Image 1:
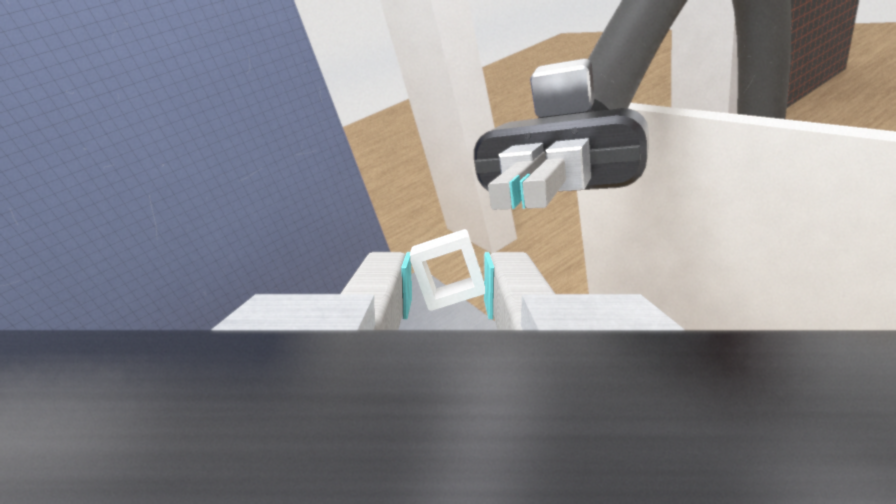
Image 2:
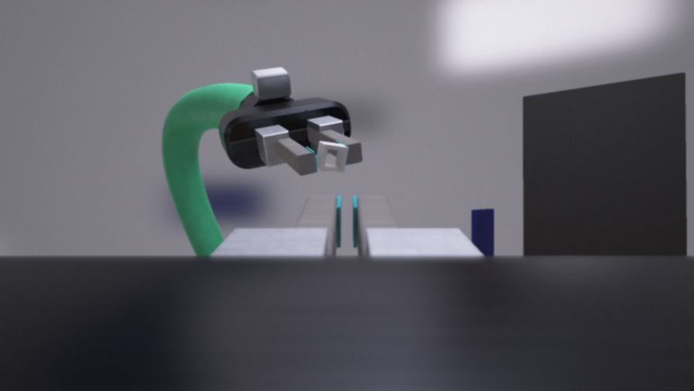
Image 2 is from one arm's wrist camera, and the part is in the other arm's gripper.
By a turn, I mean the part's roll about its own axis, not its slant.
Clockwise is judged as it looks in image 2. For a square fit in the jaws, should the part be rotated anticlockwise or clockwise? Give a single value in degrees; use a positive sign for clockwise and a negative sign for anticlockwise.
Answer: -19
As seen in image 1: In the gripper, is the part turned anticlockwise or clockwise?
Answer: anticlockwise
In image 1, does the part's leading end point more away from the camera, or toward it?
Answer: away
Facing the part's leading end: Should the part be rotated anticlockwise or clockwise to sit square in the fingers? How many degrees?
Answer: 19 degrees anticlockwise
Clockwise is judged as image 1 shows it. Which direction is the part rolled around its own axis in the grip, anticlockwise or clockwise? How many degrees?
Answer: 19 degrees anticlockwise
